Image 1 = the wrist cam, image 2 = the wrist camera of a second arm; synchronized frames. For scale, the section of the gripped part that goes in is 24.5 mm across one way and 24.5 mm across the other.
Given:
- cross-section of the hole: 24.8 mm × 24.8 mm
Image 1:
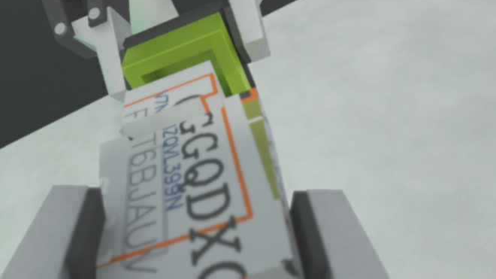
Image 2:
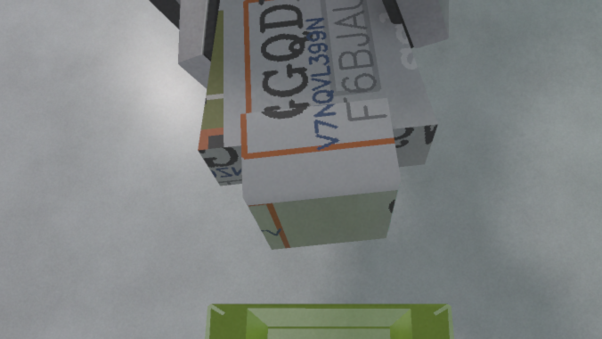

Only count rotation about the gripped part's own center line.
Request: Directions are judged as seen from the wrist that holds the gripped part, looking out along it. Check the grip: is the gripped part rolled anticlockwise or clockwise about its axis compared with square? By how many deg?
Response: Anticlockwise, 22°
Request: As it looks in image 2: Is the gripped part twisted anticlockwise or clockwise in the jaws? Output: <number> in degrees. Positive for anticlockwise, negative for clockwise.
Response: -22
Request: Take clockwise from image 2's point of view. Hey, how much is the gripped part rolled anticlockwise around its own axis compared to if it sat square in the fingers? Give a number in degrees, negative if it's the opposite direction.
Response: -22
